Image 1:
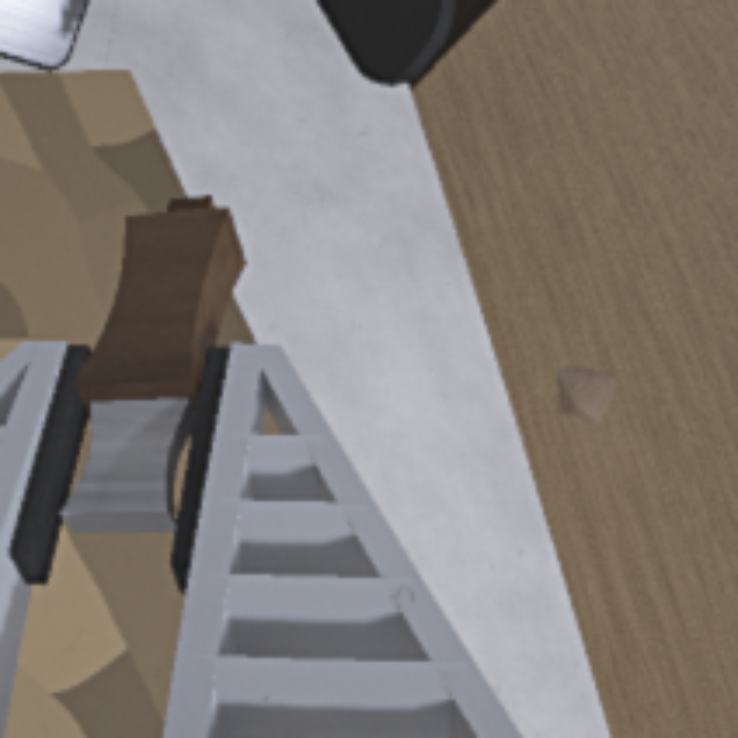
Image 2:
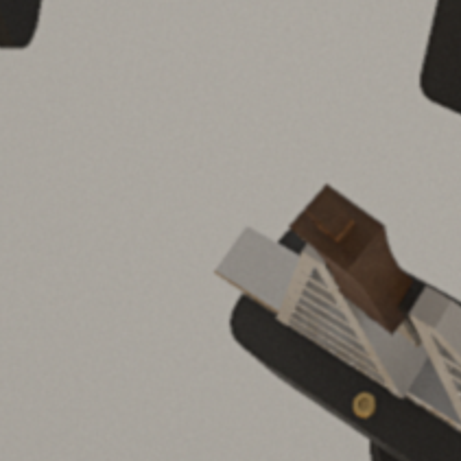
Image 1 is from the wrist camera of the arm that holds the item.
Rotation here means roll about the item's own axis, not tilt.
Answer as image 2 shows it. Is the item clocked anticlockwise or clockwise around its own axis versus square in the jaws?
clockwise

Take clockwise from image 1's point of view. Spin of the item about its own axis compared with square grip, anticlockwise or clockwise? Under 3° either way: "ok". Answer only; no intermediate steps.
anticlockwise
